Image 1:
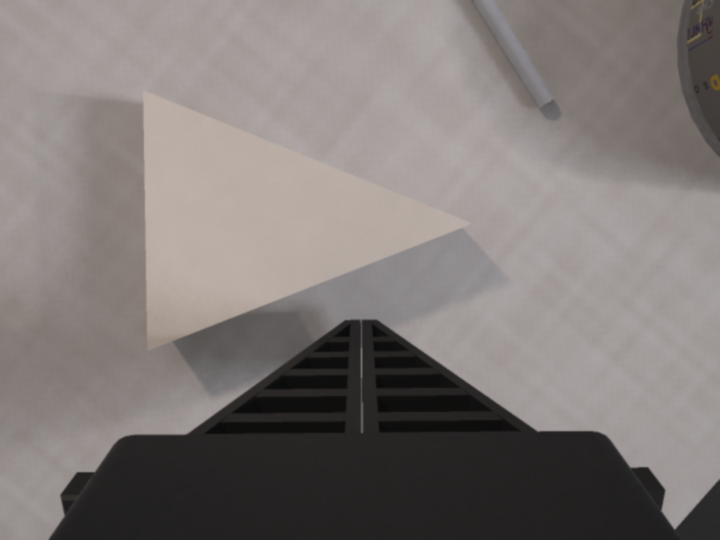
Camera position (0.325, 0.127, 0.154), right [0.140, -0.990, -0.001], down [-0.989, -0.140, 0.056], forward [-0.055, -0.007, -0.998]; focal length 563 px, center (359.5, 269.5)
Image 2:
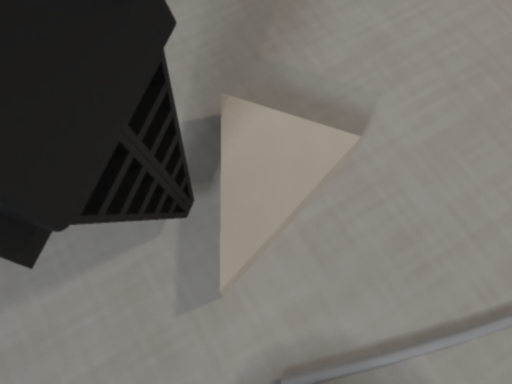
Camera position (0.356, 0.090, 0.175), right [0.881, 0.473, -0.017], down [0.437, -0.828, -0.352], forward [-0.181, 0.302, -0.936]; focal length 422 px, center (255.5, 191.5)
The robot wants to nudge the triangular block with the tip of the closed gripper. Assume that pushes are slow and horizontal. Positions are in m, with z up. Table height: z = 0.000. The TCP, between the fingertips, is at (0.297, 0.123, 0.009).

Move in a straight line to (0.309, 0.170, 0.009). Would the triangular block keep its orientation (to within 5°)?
No.
